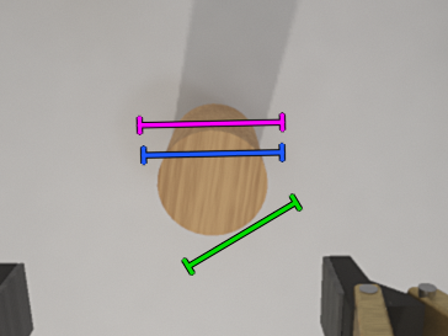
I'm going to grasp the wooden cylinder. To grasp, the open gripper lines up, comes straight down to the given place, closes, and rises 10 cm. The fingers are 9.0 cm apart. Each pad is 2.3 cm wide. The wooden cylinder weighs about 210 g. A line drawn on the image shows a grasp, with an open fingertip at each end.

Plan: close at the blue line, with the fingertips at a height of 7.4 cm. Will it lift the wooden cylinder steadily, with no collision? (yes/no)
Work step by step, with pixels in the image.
Open fingertips: (143, 155) and (282, 152)
Way in: clear.
The fingers overlap it by 2.2 cm from their tips.
Width at the pads: 6.7 cm
Once gripped, the pads press on it about 5° from head-on.
Weight: about 210 g
Center of mass: (213, 163), 1.4 cm horizontally from the middle of where it's gripped
The pads can hold that.
Answer: yes
